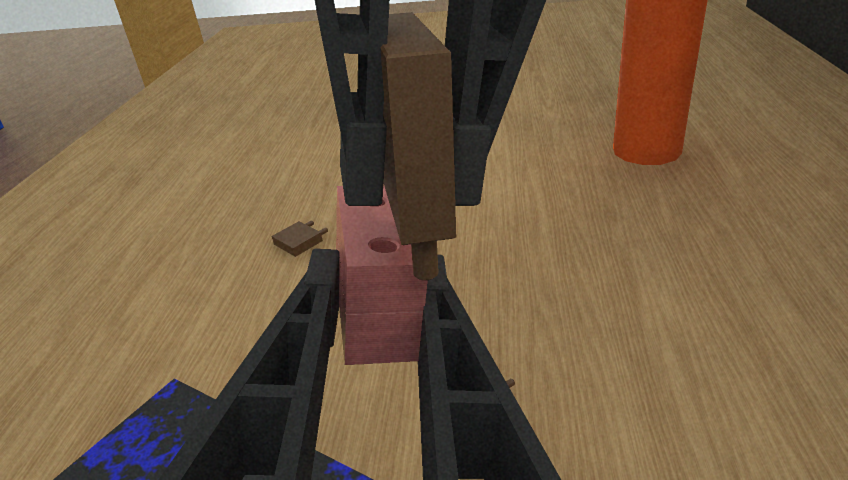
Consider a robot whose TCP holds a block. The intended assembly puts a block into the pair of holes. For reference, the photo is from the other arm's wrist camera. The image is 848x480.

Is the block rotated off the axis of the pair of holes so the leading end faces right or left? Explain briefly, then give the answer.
Leading end at (416, 247)
30 mm back along its center line: (406, 94)
If it were straight, that would be at (430, 93)
The difference has a component of 24.0 px left
At about 5.94 px/mm, that's 24.0 / 5.94 = 4.0 mm
Its tail end leans asin(4.0 / 30) = 8° that way, so its leading end points right
Answer: right
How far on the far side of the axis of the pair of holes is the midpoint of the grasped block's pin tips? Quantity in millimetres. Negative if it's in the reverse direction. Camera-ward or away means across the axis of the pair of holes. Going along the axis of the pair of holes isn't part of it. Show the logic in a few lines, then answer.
Leading end at (416, 247), pair of holes at (378, 221)
Gap along the axis ≈ 2.0 mm
Pushed straight in, it lands at (415, 256)
Its miss has a component of 32.3 px toward the camera
Scale that way ≈ 2.39 px/mm
Offset = 32.3 / 2.39 = 13.5 mm
Answer: -13.5
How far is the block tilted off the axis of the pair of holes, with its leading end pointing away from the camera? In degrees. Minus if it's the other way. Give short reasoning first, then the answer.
If it were straight, the block would be seen about 60° from end-on
It's seen about 59° from end-on
Its tail end leans 60 - 59 = 1° toward the camera, so its leading end points away from the camera
Answer: +1
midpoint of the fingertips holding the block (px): (407, 185)
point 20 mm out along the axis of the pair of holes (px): (382, 131)
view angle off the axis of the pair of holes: 62 degrees
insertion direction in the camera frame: [-0.08, 0.87, 0.49]
